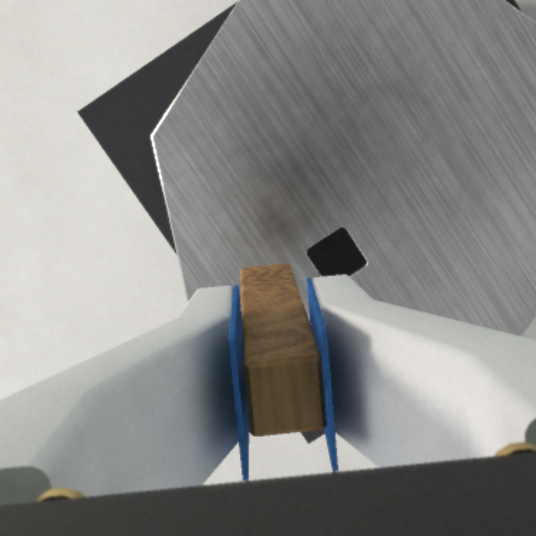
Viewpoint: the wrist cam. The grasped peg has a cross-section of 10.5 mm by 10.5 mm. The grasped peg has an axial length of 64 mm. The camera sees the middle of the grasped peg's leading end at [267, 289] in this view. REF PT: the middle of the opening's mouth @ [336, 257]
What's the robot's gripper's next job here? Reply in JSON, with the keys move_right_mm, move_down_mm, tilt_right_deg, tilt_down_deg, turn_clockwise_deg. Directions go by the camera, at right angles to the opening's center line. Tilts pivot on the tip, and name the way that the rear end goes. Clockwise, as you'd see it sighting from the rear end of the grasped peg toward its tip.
{"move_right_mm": 15.7, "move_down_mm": -1.1, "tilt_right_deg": -4, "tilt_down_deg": 1, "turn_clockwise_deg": -29}

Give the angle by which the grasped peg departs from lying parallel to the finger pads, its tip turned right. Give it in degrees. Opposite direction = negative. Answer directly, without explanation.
-1

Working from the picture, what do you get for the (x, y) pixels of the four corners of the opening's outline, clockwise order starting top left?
[304, 251], [343, 225], [369, 263], [329, 289]

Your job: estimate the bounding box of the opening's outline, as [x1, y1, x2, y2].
[304, 225, 369, 289]

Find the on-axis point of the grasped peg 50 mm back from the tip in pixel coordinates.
[280, 365]

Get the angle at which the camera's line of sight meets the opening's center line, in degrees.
12 degrees

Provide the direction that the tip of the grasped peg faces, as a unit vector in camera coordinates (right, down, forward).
[-0.06, -0.14, 0.99]

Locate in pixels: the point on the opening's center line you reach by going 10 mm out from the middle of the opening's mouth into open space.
[339, 266]

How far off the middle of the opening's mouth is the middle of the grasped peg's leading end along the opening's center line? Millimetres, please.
Unclear when looking along the axis: roughly 15 to 37 mm. A look from the side would settle it.

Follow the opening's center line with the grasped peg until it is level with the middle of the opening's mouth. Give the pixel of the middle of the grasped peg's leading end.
[270, 262]
